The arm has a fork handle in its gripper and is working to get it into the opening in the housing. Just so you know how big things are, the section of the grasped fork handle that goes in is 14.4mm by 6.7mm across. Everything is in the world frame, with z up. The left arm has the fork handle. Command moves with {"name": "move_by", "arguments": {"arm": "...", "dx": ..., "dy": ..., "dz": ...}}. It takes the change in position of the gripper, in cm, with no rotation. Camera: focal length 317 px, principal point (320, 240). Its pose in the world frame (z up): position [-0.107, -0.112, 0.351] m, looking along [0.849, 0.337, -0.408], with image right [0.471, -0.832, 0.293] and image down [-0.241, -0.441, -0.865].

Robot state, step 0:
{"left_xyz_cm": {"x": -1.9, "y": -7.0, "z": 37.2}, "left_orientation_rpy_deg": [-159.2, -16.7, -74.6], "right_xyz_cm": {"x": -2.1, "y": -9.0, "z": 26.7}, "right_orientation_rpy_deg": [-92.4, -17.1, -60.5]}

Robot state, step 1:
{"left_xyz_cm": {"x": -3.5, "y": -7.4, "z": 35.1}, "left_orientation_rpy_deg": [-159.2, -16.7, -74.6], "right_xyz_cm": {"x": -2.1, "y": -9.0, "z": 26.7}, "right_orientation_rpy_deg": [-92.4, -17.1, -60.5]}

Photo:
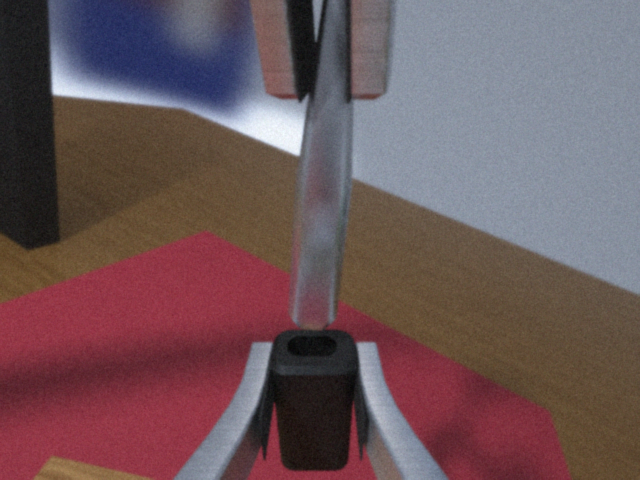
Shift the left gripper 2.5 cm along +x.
{"name": "move_by", "arguments": {"arm": "left", "dx": 2.5, "dy": 0.0, "dz": 0.0}}

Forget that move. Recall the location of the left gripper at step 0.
{"x": -1.9, "y": -7.0, "z": 37.2}
